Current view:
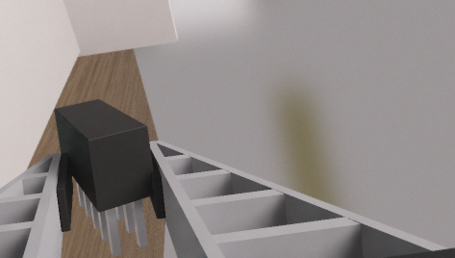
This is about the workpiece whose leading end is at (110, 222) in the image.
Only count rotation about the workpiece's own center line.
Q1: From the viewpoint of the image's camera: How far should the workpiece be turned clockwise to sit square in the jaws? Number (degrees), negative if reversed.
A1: 17
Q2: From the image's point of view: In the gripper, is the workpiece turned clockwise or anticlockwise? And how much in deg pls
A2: Anticlockwise, 17°
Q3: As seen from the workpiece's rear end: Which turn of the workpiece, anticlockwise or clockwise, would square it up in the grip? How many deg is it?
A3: Clockwise, 17°
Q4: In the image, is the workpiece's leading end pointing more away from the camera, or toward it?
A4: Away
